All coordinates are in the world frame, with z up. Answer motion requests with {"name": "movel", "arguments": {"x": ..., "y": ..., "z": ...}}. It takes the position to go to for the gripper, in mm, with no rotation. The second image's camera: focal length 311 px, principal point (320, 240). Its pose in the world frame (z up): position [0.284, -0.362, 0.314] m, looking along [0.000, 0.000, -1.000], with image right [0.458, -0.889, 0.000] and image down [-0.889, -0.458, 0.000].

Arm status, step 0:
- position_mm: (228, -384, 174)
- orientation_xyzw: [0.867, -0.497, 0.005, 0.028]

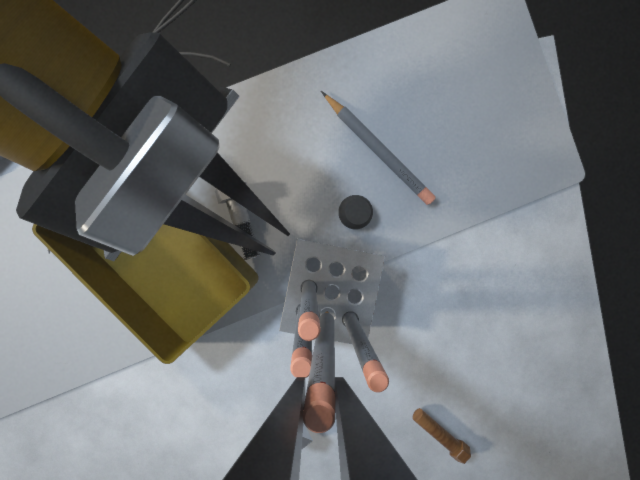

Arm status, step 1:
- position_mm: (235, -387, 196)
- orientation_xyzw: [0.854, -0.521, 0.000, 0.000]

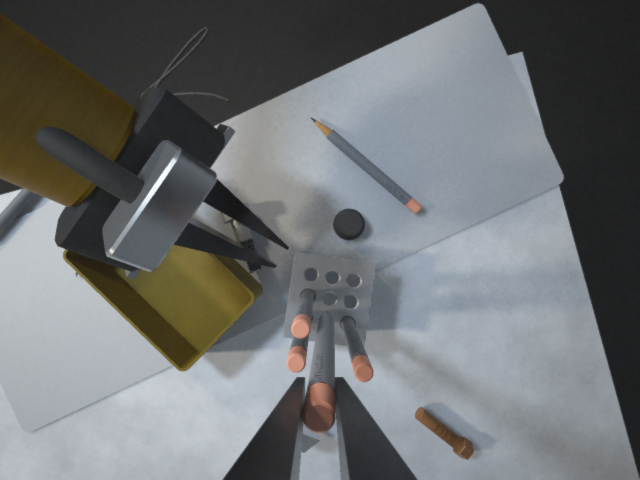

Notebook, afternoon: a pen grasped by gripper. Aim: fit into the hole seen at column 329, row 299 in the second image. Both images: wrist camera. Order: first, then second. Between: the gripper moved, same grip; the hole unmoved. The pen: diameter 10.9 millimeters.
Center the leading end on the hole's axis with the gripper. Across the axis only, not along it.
{"name": "movel", "arguments": {"x": 239, "y": -388, "z": 196}}
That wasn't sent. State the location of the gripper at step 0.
(228, -384, 174)
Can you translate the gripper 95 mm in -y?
{"name": "movel", "arguments": {"x": 235, "y": -482, "z": 196}}
